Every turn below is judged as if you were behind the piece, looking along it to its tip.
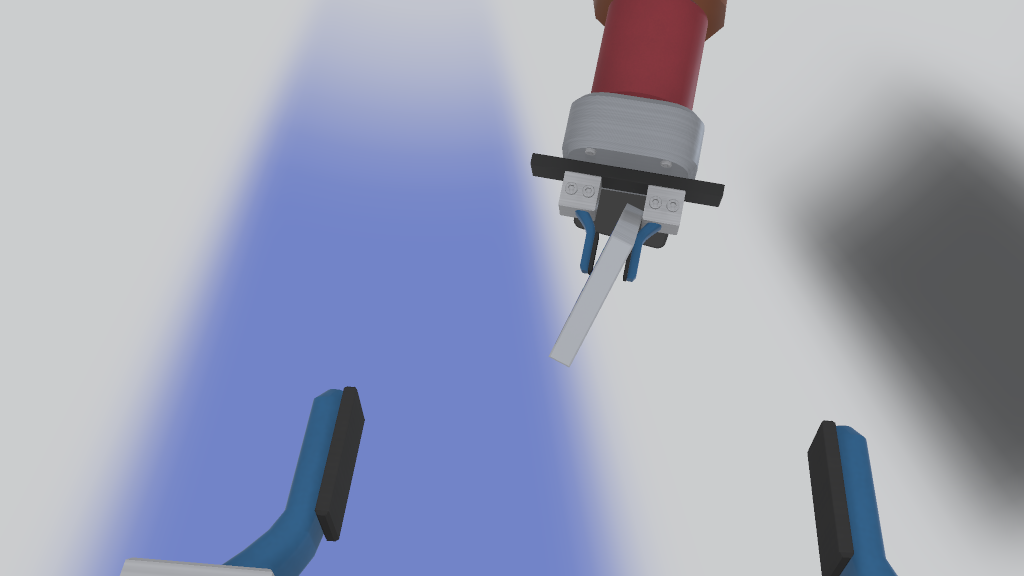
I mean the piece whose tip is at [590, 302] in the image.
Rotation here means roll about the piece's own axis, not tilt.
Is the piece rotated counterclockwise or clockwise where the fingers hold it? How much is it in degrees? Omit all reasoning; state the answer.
17° counterclockwise
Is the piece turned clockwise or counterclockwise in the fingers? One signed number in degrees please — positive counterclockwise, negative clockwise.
17
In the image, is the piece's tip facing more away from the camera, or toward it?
Toward
